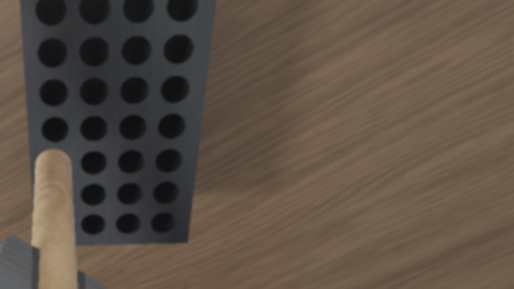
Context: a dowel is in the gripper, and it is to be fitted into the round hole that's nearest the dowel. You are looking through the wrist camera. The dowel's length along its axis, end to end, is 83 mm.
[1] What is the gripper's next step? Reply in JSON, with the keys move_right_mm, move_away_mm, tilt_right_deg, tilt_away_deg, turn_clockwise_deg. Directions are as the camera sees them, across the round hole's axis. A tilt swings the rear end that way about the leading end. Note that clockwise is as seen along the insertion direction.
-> {"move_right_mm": 0.0, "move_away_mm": 0.0, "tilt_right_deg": 0, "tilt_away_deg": 0, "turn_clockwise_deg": 0}
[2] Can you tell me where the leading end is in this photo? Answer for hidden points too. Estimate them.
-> (53,163)
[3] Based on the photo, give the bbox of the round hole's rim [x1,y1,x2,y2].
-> [39, 79, 68, 106]
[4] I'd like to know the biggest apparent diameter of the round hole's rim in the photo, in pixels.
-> 29 px
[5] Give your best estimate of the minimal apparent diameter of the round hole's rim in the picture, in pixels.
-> 27 px
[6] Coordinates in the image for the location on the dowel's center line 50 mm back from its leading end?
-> (53,246)
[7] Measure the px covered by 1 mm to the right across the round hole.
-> 2.2
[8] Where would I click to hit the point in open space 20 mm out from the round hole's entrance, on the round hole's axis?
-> (53,111)
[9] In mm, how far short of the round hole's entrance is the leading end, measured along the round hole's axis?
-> 65.6 mm
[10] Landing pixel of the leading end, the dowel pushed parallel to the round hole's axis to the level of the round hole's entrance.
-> (53,92)
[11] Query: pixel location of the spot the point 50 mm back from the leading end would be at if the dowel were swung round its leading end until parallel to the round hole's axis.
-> (52,246)
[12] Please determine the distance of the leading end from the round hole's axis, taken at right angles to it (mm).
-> 0.0 mm
